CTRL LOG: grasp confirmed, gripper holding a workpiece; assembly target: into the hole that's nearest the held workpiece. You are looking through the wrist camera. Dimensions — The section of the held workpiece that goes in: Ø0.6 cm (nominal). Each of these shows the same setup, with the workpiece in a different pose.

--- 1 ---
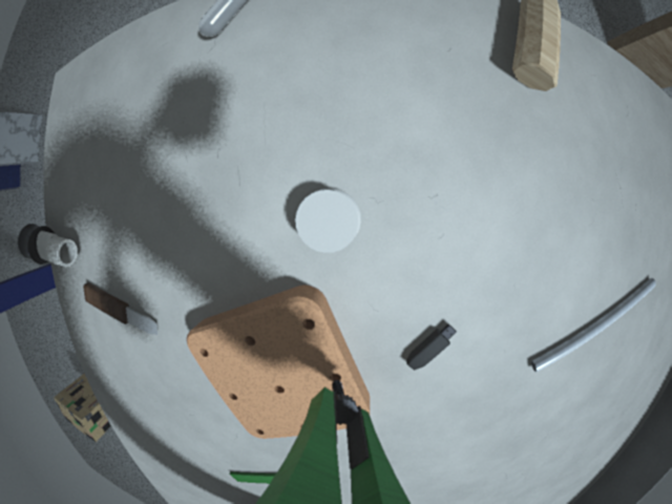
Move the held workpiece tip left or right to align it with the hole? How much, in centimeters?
0.12 cm left
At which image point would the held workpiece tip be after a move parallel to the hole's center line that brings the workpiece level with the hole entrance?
(337, 379)
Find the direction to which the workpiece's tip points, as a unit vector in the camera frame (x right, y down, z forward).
[-0.05, 0.01, 1.00]
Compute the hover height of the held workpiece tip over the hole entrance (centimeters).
0.40

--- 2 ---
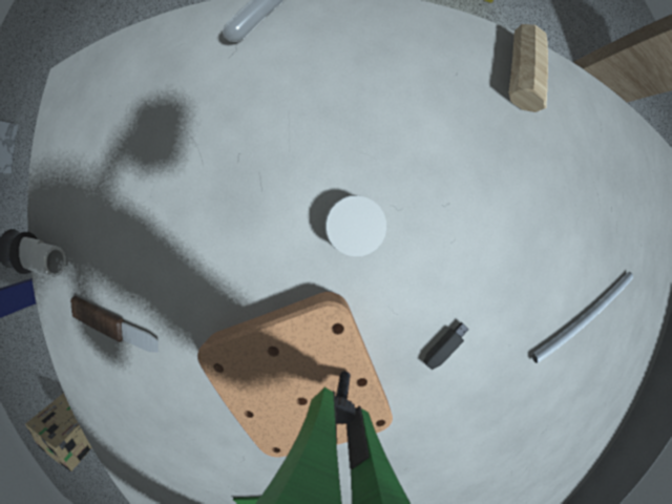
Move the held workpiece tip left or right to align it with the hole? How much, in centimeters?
0.83 cm right
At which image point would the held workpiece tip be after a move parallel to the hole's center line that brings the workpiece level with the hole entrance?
(345, 373)
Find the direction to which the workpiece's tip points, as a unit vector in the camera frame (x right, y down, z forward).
[0.15, -0.27, 0.95]
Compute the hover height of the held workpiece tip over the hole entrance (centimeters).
0.16

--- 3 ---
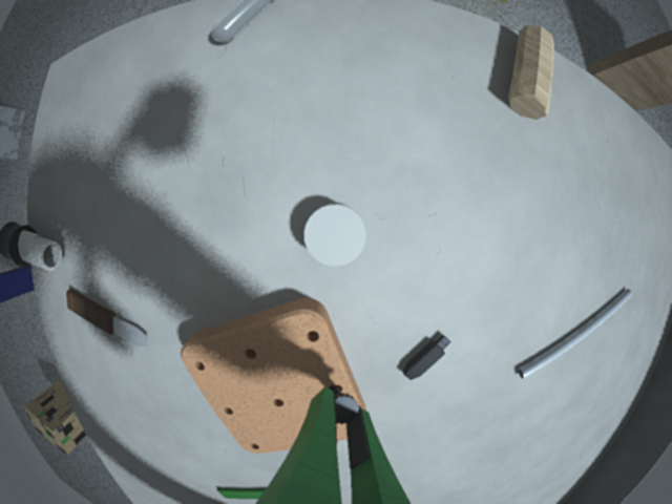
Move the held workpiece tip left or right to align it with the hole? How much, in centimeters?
0.21 cm right
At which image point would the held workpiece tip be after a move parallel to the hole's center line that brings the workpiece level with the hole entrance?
(333, 386)
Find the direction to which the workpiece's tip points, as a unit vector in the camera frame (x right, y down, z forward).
[-0.14, 0.14, 0.98]
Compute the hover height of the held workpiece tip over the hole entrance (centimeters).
0.29

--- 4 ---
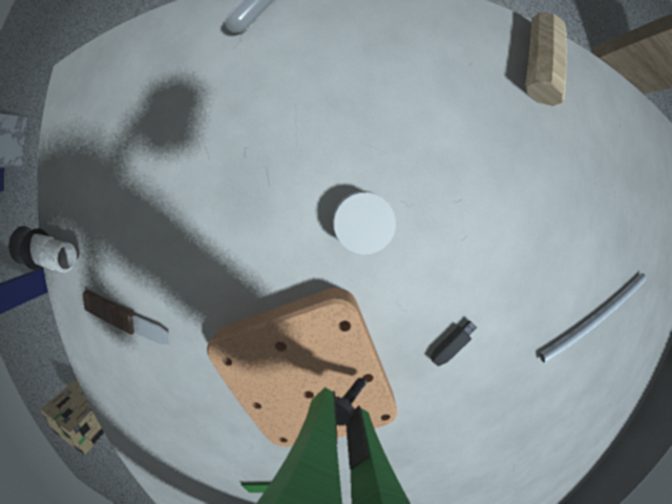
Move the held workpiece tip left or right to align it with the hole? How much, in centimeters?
0.36 cm right
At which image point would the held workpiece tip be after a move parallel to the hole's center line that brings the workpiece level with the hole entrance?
(360, 374)
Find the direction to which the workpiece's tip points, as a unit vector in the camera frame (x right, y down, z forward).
[0.48, -0.15, 0.86]
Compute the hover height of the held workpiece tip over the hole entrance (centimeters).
0.63

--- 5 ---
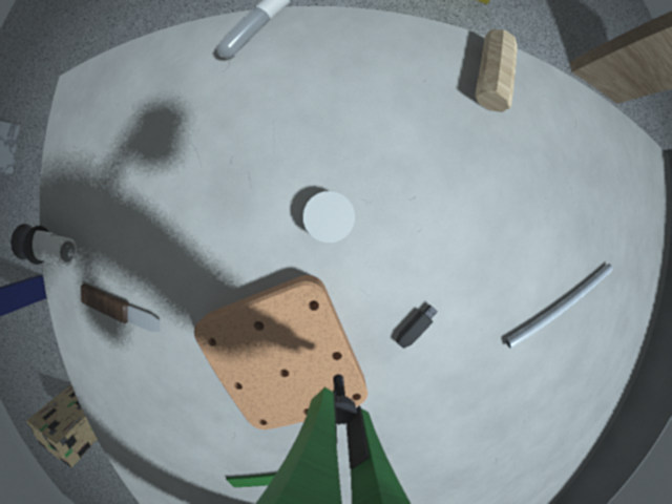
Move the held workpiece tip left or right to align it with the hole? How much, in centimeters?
0.00 cm
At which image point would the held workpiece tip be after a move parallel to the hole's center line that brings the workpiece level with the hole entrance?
(336, 356)
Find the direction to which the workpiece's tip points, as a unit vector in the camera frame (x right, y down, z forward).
[0.00, -0.16, 0.99]
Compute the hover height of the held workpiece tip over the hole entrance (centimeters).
2.44

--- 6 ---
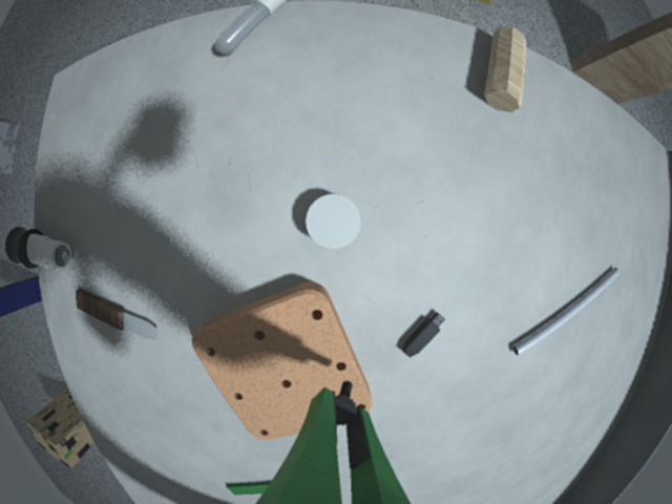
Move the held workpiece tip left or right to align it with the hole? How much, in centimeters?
0.24 cm left
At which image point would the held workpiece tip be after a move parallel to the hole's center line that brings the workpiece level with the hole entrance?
(345, 369)
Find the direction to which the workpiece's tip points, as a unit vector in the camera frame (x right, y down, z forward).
[0.17, 0.00, 0.98]
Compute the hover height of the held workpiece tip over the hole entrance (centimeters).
1.64

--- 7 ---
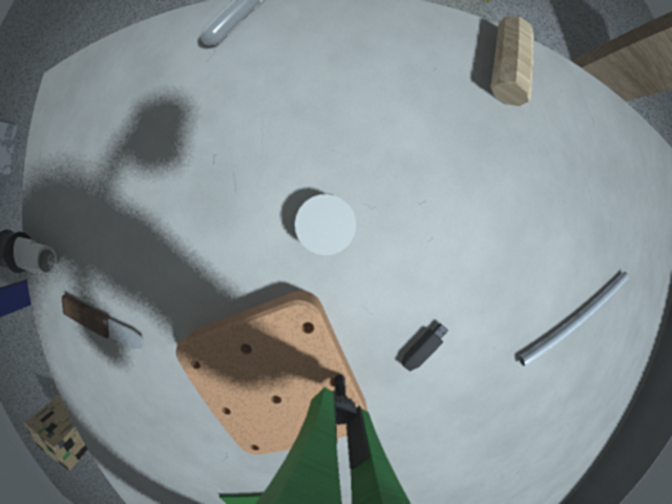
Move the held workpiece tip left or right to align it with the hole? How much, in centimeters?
0.28 cm left
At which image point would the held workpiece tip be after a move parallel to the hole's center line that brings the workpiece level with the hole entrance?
(339, 377)
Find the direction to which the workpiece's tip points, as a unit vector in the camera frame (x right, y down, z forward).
[0.03, -0.15, 0.99]
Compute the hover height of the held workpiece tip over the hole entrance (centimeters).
0.10
